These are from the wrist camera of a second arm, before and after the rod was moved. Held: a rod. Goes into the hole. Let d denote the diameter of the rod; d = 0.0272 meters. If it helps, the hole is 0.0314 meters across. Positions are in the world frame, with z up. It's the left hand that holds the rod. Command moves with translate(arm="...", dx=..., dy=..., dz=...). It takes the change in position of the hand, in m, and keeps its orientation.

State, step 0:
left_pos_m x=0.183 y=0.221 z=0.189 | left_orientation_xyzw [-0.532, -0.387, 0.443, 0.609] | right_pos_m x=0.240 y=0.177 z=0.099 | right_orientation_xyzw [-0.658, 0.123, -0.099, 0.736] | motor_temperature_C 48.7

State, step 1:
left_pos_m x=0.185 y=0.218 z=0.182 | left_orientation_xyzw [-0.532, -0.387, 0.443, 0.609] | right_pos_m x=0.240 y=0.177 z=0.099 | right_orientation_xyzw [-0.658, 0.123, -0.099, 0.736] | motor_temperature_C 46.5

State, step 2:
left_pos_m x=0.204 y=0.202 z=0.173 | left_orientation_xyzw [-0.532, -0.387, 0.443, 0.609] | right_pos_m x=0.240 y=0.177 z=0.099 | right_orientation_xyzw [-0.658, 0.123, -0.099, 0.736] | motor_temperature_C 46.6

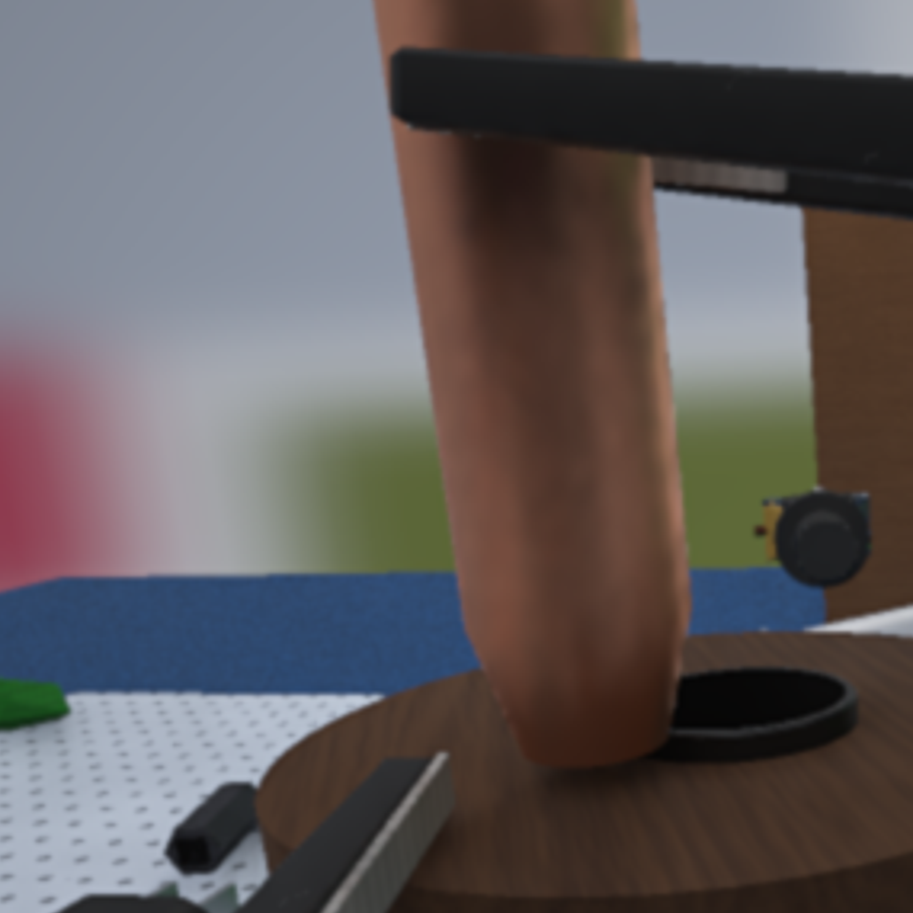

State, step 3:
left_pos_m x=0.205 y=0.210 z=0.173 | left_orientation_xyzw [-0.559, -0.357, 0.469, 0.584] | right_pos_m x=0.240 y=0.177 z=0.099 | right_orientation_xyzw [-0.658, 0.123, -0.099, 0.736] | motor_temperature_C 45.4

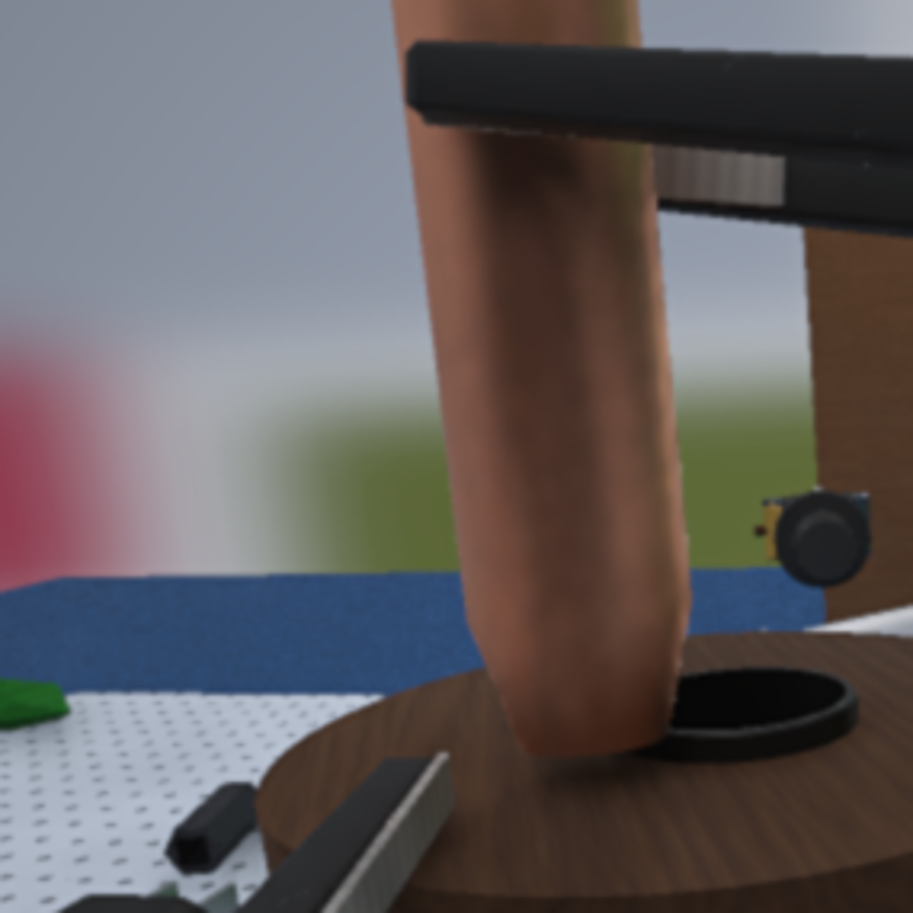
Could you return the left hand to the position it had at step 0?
translate(arm="left", dx=-0.022, dy=0.011, dz=0.016)
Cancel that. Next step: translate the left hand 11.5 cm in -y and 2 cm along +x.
translate(arm="left", dx=0.020, dy=-0.115, dz=0.000)
